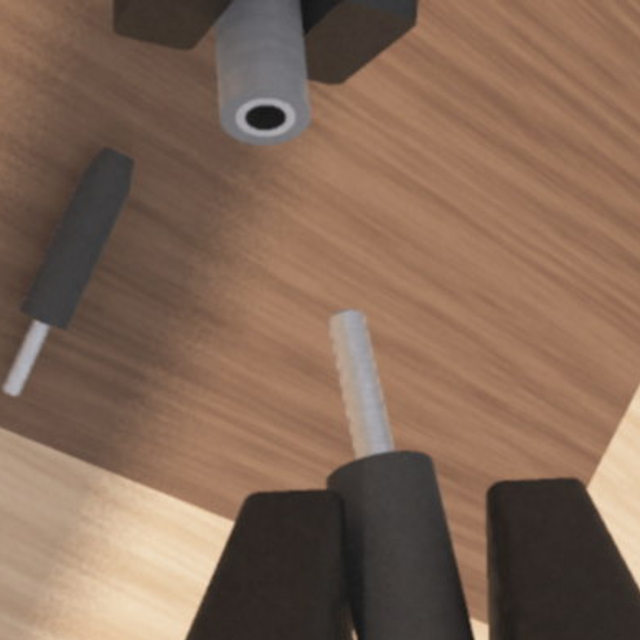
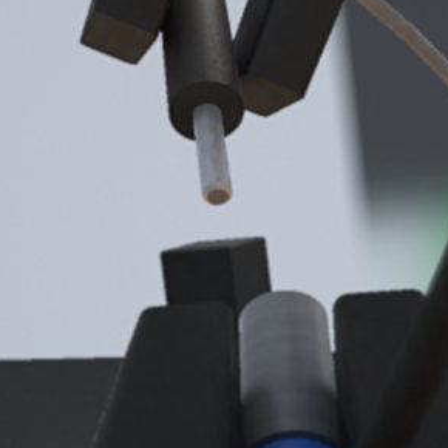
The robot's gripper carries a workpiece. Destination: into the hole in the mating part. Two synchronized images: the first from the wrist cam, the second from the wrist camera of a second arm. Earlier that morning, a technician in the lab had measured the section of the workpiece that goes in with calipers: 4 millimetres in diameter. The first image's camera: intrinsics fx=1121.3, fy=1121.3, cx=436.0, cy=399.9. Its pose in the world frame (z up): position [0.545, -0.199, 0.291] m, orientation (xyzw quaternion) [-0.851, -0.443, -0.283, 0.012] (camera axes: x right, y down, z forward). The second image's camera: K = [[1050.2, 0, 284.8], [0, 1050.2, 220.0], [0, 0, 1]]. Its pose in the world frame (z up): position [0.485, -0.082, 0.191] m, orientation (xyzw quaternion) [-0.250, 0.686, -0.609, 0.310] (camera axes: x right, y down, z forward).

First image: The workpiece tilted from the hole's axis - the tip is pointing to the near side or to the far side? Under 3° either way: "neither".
neither

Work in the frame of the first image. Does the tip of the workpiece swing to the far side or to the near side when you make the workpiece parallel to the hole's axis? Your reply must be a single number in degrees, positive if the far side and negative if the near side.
-1

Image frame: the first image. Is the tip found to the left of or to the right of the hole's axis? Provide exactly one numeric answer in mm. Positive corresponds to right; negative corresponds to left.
6.6

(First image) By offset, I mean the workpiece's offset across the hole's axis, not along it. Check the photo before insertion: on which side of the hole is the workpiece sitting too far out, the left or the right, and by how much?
The right, 6.6 mm

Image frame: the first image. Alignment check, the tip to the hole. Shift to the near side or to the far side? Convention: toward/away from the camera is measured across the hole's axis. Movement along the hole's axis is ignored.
near side
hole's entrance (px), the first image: [265, 117]
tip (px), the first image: [345, 315]
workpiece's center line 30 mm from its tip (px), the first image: [404, 589]
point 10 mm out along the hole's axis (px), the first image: [271, 194]
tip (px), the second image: [217, 197]
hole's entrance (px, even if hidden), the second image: [283, 321]
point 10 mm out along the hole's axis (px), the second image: [279, 260]
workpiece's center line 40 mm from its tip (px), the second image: [195, 27]
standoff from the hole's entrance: 23.3 mm
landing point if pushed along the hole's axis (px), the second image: [217, 329]
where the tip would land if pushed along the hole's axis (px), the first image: [326, 133]
